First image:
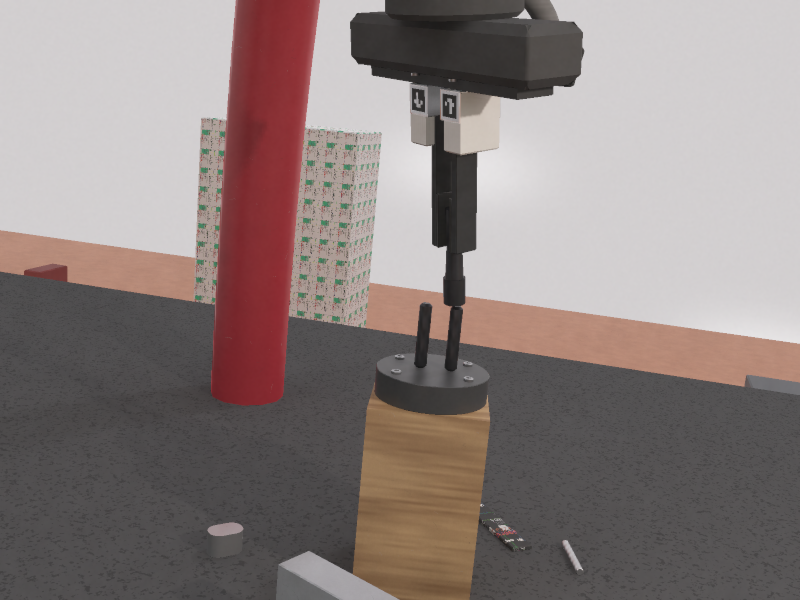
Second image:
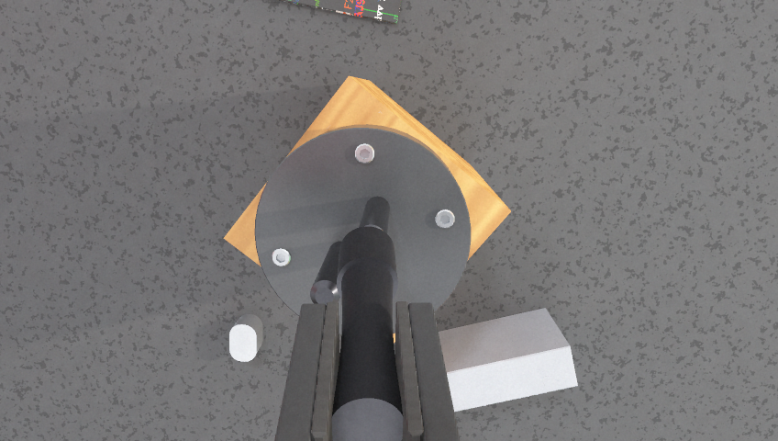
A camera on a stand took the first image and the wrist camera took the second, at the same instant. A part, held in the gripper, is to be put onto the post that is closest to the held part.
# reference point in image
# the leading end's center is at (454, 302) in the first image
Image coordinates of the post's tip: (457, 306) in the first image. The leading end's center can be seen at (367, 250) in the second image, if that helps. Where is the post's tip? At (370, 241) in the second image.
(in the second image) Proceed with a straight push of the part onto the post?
Not yet. Swing the part's back end 5 degrees left and 9 degrees toward the camera, pivoting on its leading end. Shift the part 2 mm toward the camera. Then push it straight on.
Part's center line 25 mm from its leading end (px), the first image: (454, 263)
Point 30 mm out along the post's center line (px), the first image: (462, 256)
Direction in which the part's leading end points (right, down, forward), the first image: [0.02, 0.93, 0.36]
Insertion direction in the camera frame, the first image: [-0.09, 0.97, 0.21]
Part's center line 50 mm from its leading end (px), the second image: (367, 390)
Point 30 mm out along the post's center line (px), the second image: (362, 282)
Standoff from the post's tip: 2 mm
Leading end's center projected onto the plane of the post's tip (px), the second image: (367, 248)
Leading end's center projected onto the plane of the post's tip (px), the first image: (454, 306)
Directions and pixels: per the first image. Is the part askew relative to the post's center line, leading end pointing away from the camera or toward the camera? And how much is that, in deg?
Away, 9 degrees
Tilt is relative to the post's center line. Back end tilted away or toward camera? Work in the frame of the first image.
toward
